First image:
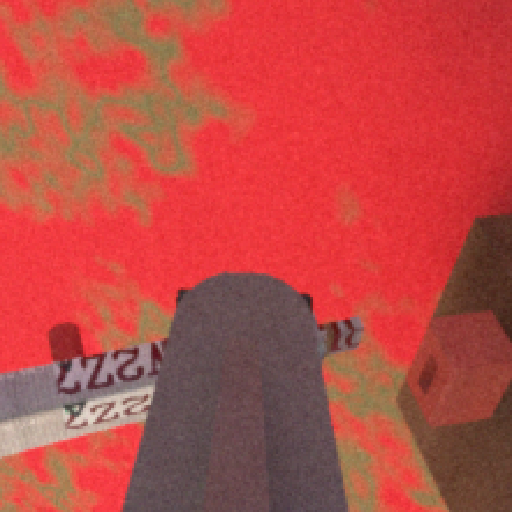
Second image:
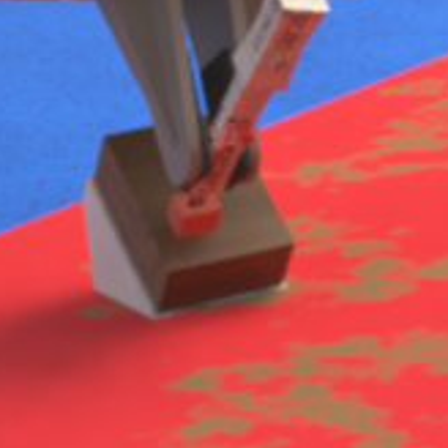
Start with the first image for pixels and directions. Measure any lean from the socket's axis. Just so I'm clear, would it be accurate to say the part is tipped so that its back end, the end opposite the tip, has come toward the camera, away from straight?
No
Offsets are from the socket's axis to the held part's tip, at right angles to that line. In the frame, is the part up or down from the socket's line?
It's up from the line in the frame.
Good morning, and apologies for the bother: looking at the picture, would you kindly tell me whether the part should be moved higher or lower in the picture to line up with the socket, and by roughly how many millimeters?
Lower, by 5.2 mm
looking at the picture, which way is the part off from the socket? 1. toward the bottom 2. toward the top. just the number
2
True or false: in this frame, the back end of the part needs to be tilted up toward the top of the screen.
True
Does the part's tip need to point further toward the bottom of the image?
Yes
